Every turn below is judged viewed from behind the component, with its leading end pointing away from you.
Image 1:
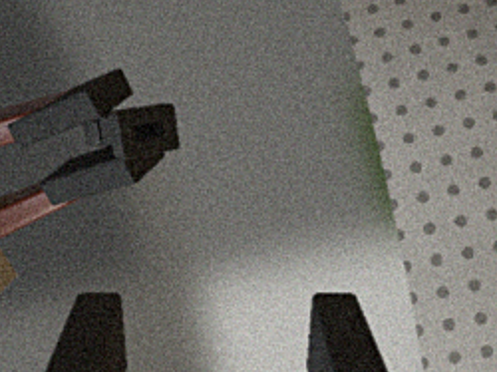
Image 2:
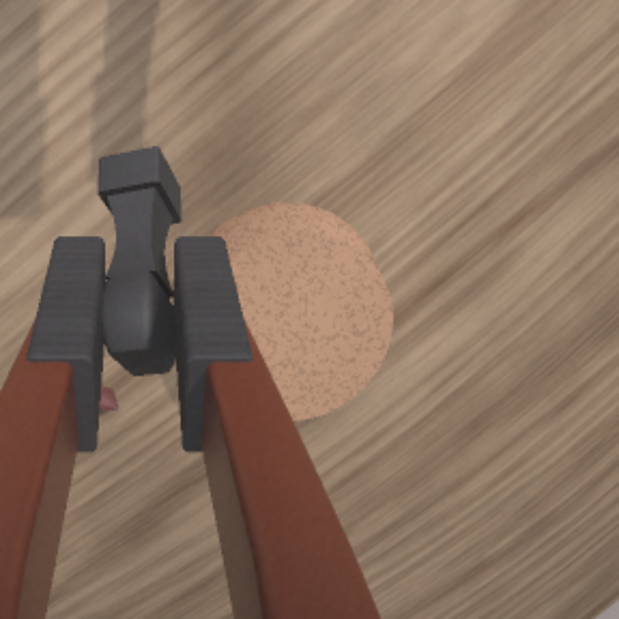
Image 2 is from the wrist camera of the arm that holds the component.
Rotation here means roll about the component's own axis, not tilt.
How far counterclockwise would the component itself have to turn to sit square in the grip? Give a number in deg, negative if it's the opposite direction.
-18.8
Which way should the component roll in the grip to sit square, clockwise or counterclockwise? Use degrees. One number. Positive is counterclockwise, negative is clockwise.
-18.8
